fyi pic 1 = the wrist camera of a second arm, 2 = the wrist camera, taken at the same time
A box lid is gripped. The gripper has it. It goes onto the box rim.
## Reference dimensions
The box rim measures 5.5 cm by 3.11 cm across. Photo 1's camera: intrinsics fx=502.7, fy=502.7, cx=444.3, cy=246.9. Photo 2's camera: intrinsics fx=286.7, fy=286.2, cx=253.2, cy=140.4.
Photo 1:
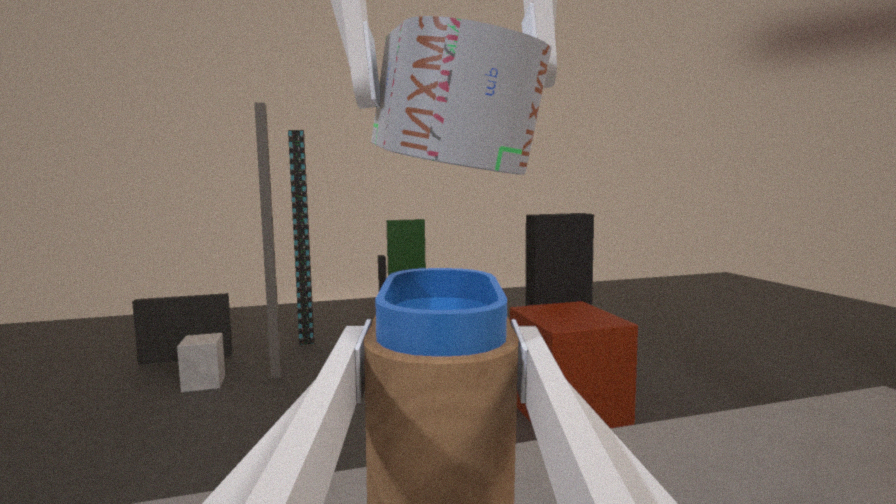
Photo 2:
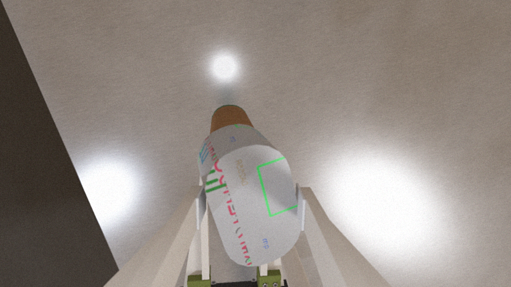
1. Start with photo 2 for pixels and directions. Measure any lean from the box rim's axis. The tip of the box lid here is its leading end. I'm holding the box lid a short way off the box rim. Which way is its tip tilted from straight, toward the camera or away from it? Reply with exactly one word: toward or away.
toward
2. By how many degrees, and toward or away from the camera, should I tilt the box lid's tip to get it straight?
6 degrees, away from the camera.
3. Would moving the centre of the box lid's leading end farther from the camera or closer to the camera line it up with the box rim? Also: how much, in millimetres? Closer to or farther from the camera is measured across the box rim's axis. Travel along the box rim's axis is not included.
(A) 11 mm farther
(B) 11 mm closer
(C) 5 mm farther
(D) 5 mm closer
A
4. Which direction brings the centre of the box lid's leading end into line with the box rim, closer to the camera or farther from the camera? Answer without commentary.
Farther
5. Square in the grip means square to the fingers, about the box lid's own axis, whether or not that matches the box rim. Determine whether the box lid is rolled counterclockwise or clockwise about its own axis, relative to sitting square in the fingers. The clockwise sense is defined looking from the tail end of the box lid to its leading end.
Counterclockwise
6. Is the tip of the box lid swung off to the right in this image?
No.
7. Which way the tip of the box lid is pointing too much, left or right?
It points too much to the left.
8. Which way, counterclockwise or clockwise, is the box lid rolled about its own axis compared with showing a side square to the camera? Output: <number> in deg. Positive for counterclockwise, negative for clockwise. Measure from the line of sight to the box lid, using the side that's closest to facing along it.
-10
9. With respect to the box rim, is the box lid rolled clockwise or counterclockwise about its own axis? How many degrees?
Counterclockwise, 16 degrees
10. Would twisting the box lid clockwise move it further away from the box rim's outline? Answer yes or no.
No
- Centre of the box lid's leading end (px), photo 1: x=441, y=156
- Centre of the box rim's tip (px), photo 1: x=441, y=286
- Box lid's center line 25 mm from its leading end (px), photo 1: x=457, y=63
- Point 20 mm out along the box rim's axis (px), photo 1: x=441, y=210
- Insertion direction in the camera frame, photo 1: [0.00, 0.99, 0.13]
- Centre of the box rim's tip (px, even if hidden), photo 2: x=236, y=175
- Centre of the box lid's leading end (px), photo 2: x=240, y=179
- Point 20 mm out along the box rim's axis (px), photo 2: x=238, y=188
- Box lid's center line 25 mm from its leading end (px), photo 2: x=254, y=204
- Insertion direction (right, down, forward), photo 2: [-0.12, -0.25, 0.96]
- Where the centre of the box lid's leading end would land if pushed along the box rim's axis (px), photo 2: x=236, y=158
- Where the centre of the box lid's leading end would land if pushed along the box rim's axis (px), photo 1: x=441, y=277
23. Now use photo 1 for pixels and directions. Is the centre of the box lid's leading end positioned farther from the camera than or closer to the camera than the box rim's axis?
Farther
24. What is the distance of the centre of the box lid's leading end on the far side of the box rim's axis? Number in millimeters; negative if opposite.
12
